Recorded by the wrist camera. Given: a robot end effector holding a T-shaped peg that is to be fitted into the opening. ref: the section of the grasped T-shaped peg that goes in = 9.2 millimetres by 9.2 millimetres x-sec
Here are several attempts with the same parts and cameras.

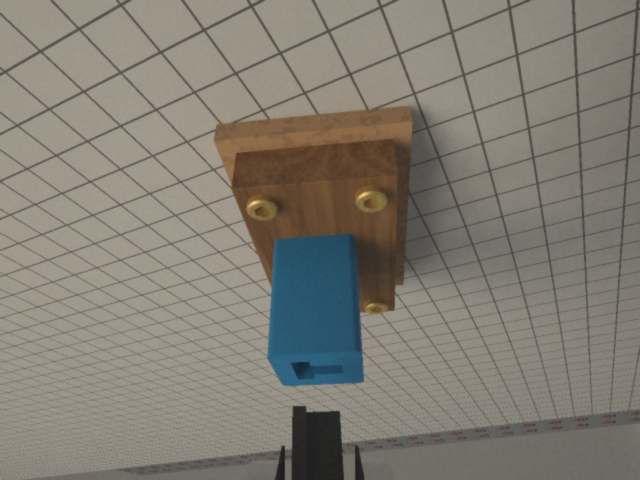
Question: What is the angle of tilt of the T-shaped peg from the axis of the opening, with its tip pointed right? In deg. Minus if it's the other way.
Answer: -1
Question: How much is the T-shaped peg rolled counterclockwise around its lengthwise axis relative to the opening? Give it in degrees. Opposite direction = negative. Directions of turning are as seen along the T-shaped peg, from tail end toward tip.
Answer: -7
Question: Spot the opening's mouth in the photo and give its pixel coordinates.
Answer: (318, 370)
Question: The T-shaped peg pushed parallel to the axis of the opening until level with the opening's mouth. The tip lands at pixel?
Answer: (316, 366)

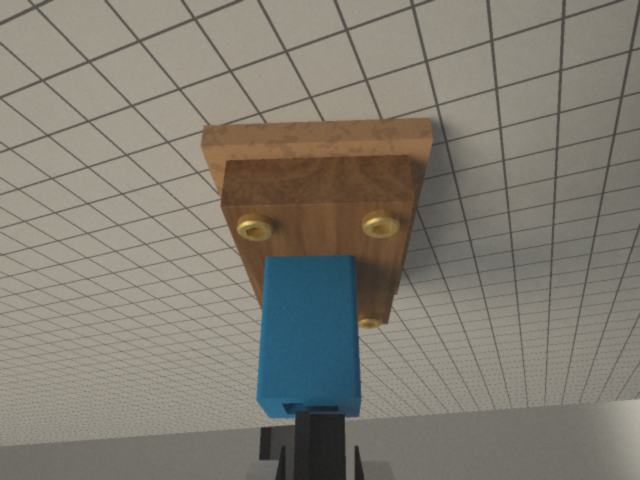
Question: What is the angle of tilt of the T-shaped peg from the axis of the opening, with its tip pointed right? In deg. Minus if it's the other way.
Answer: 0
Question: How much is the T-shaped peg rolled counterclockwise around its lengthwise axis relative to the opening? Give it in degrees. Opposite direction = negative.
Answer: -3
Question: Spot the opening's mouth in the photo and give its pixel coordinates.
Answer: (311, 408)
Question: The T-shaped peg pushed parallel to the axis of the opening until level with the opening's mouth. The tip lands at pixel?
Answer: (320, 408)

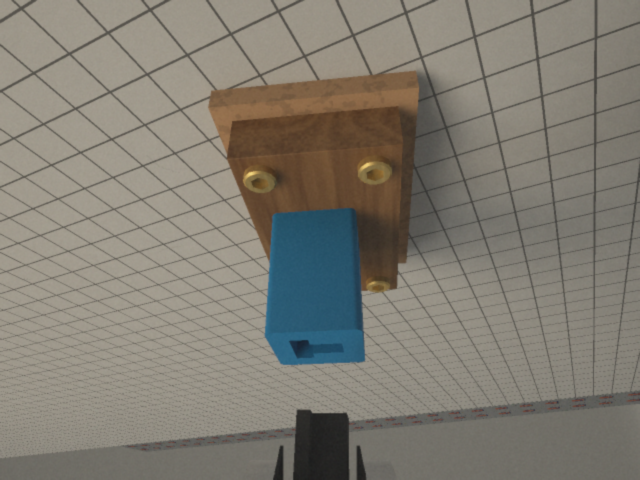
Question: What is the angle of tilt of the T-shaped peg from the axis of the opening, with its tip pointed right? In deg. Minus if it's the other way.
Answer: 1
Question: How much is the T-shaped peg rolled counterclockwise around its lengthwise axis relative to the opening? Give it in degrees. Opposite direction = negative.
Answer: 2
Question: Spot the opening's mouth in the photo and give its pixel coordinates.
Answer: (318, 348)
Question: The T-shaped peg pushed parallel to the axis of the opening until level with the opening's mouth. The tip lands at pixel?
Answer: (323, 350)

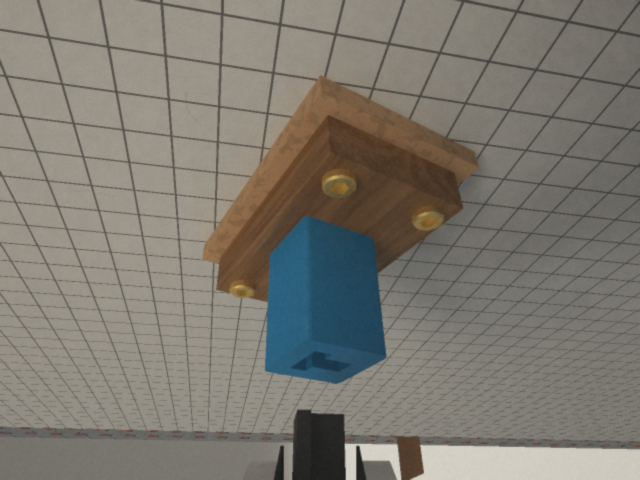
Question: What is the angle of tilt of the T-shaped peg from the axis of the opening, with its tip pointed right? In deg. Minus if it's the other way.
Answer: 1
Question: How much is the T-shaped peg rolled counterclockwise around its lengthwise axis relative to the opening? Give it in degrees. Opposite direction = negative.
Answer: 24
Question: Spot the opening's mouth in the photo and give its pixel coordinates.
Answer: (324, 364)
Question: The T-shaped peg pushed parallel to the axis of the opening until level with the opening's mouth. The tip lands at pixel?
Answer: (318, 365)

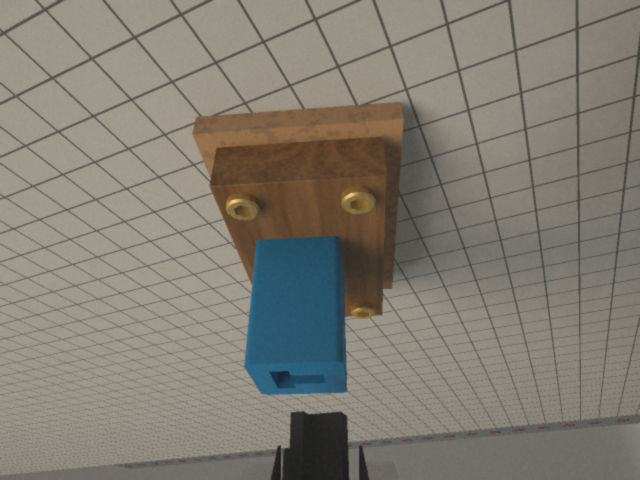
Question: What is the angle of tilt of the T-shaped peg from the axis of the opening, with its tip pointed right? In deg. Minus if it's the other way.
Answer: 0
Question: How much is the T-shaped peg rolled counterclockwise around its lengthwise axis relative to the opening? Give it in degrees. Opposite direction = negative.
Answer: 14
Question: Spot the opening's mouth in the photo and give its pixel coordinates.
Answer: (298, 379)
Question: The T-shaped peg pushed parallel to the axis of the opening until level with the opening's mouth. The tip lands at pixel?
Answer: (321, 378)

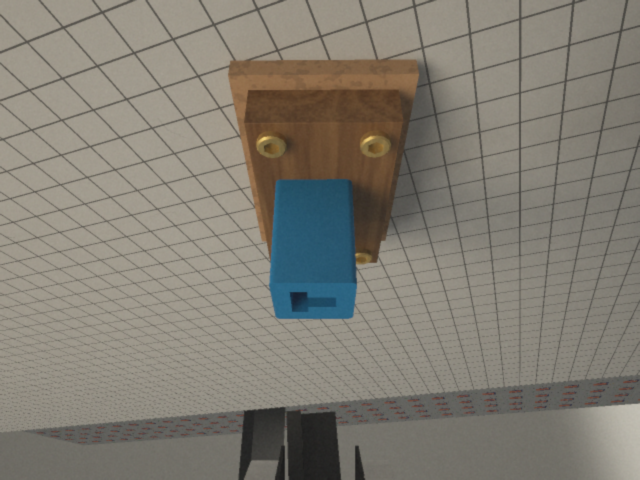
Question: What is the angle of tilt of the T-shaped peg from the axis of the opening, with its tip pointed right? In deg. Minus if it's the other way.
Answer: -4
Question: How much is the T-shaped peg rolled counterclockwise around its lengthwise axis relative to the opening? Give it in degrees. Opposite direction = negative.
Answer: 0
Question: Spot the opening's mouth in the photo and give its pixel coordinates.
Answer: (313, 302)
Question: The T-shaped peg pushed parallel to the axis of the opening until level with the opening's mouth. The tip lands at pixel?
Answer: (312, 296)

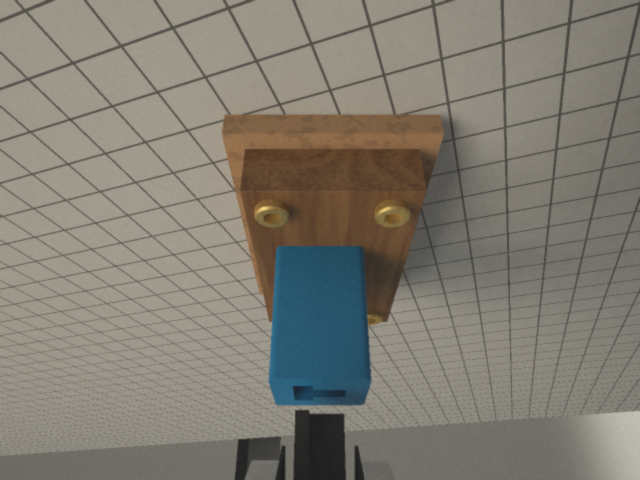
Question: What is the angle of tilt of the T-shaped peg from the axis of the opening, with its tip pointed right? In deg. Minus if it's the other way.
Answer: 0
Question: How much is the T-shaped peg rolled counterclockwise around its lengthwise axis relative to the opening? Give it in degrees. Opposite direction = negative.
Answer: 0
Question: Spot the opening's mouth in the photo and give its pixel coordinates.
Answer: (320, 393)
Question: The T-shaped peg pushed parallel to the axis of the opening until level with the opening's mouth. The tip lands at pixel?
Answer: (320, 393)

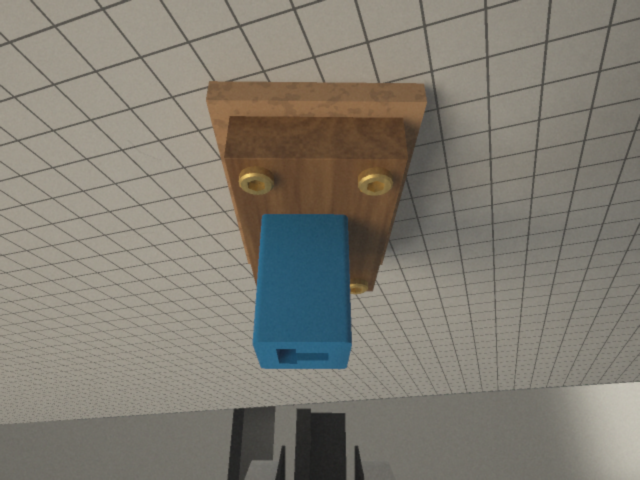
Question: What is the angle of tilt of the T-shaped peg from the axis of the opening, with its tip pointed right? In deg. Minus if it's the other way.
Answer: 1
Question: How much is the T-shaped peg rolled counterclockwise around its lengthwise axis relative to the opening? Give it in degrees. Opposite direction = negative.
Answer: 1
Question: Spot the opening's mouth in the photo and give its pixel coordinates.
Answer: (303, 356)
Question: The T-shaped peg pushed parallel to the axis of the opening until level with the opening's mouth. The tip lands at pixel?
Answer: (321, 358)
